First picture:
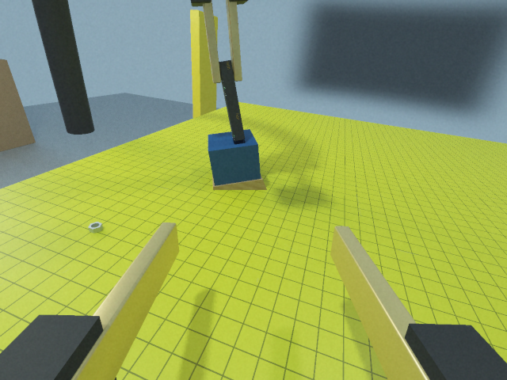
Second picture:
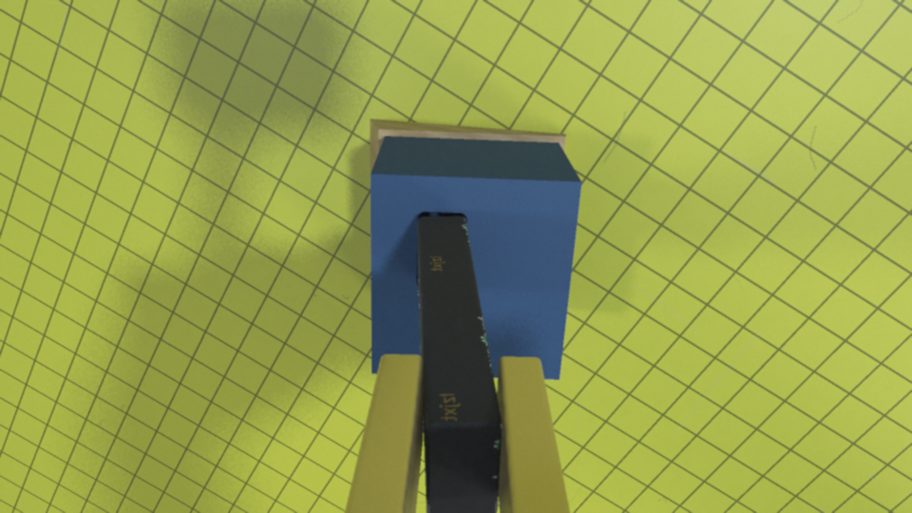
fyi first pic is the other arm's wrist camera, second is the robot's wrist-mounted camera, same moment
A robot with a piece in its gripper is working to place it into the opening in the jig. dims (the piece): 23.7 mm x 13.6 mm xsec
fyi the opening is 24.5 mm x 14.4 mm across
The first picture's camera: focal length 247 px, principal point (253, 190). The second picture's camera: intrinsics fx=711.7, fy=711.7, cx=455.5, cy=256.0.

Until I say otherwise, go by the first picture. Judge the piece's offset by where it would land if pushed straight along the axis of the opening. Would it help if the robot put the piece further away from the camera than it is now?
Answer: Yes
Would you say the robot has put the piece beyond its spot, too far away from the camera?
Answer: No
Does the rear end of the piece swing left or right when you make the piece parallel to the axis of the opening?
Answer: Right
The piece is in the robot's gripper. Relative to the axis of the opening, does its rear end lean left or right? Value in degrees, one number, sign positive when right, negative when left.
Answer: -4
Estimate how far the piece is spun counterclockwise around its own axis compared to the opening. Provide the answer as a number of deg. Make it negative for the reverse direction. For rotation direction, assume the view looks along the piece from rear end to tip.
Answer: 2
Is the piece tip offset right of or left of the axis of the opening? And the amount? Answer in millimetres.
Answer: 0.0 mm
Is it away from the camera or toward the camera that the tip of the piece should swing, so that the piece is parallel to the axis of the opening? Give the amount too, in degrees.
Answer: 5° away
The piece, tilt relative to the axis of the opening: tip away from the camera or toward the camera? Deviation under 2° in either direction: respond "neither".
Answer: Toward
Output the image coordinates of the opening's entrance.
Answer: (238, 140)
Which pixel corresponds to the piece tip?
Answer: (238, 138)
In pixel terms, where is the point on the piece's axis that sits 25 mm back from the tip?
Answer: (234, 118)
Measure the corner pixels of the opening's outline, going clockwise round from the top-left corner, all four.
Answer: (232, 138), (243, 136), (245, 143), (234, 144)
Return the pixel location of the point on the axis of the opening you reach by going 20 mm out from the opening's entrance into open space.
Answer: (237, 125)
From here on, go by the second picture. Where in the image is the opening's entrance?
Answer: (441, 251)
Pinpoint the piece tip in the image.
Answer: (441, 252)
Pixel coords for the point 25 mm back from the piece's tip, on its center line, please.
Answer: (445, 297)
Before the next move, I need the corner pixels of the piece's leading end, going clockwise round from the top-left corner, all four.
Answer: (419, 217), (463, 217), (461, 285), (420, 286)
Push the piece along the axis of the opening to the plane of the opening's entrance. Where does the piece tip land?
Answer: (441, 248)
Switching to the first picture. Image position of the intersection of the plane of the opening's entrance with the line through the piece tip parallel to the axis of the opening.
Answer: (238, 140)
